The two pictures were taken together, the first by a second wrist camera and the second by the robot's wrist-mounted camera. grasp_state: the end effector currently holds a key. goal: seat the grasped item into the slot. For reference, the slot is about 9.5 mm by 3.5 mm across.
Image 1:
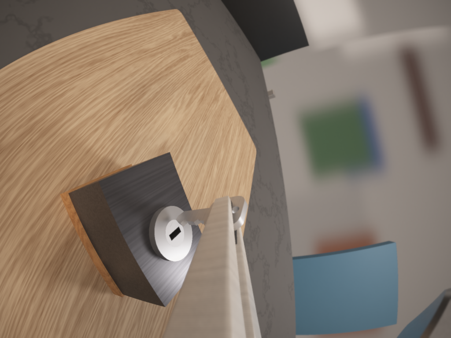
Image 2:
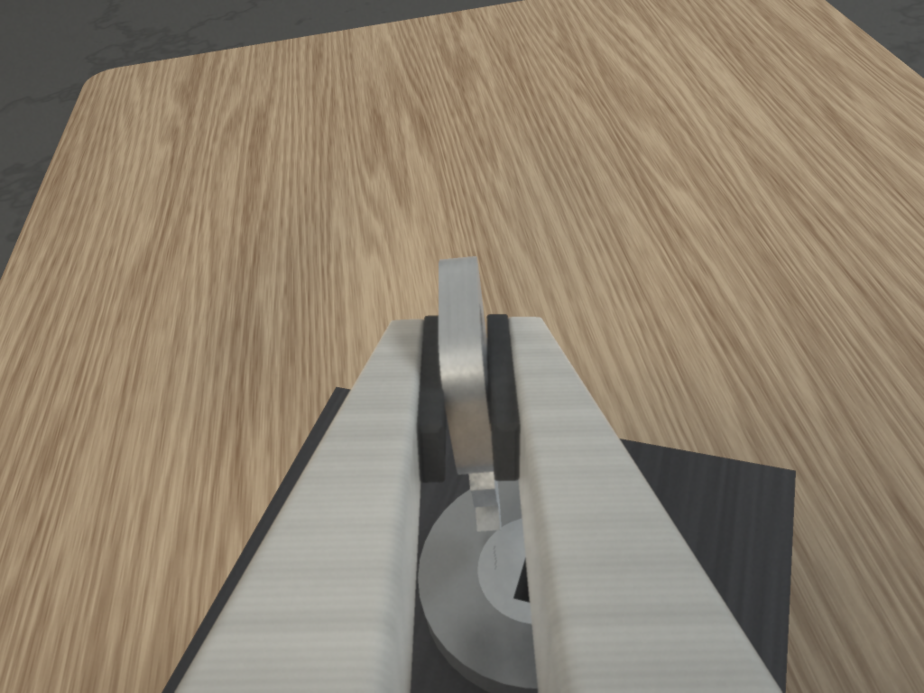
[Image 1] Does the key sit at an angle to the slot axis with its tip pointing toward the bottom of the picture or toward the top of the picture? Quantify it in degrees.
0 deg
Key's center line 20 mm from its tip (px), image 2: (475, 419)
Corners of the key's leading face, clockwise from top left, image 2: (478, 513), (500, 511), (501, 529), (479, 531)
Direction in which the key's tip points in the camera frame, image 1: [-0.87, 0.21, 0.44]
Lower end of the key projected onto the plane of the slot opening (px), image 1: (173, 220)
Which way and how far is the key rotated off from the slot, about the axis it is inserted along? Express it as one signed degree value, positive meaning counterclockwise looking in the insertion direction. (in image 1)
+19°
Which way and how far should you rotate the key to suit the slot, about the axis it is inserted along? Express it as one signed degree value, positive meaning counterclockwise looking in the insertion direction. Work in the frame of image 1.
-19°
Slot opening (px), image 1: (175, 233)
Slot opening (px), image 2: (536, 567)
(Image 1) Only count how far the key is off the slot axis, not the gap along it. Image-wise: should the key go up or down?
Down
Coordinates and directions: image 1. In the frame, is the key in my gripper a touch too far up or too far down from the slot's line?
up
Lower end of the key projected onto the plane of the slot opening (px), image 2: (492, 536)
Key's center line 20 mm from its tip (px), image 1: (210, 216)
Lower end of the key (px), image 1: (178, 219)
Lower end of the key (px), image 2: (490, 521)
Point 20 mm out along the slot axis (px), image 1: (206, 231)
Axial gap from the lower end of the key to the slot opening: 3 mm
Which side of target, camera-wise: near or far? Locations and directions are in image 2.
Far.
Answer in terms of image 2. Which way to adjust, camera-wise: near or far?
Near.
